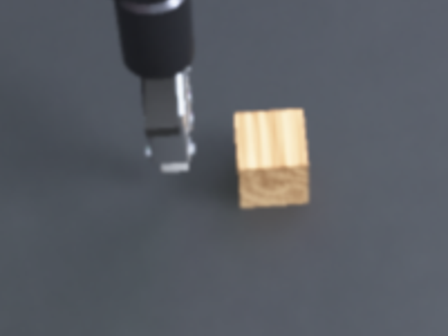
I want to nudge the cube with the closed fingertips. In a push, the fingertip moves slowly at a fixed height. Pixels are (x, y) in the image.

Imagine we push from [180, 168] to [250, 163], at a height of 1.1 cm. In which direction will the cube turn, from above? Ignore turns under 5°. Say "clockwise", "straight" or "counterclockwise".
straight
